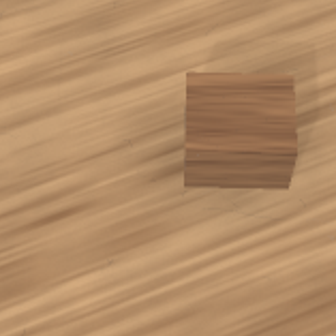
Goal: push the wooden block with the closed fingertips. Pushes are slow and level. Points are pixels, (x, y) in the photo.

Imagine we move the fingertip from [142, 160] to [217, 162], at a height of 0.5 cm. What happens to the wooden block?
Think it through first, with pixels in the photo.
In the photo, it goes mostly right.
The center of mass is at [238, 131]. Projected to the push's height, it's at [236, 145].
The push's line passes below the center of mass.
Pushing right, below the center of mass, turns it counterclockwise.
Answer: It slides, and turns counterclockwise by about 5° (seen from above).
